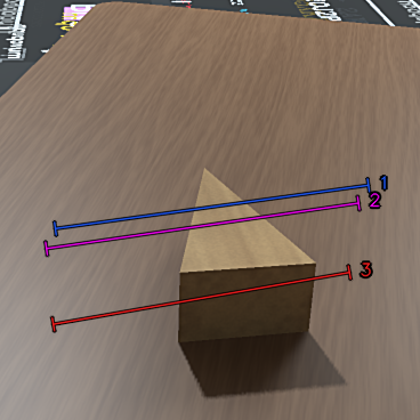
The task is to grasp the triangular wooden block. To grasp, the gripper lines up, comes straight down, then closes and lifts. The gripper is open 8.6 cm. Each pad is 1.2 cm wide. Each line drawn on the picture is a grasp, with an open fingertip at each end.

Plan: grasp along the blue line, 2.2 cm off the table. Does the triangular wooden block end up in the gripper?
No
